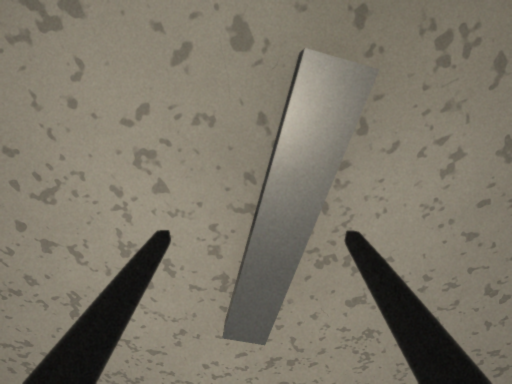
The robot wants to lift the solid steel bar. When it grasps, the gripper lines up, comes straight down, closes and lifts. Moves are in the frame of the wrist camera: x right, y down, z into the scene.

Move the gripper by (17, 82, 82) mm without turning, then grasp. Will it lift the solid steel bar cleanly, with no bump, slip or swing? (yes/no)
no

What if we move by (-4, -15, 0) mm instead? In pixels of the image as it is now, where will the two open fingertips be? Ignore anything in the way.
(159, 194) and (334, 194)

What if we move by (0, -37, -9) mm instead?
(160, 125) and (355, 125)
